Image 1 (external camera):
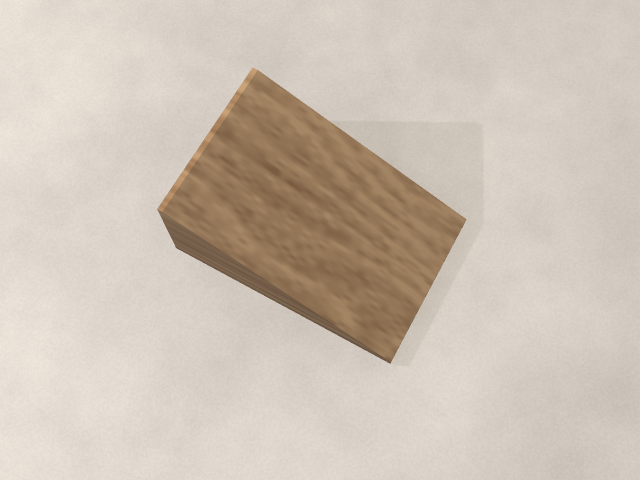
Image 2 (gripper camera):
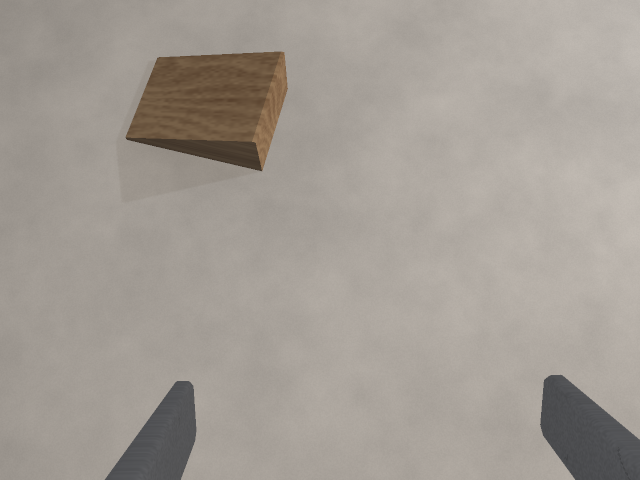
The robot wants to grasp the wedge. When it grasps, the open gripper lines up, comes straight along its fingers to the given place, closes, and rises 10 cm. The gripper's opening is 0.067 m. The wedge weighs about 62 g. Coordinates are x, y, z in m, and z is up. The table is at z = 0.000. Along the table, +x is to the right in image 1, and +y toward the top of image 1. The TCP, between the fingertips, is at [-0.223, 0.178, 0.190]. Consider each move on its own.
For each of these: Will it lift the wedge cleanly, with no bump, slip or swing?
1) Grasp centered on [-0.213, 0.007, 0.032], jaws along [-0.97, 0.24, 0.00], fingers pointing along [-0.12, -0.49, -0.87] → No
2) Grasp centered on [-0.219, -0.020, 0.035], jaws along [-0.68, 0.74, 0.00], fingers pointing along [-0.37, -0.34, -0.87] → No
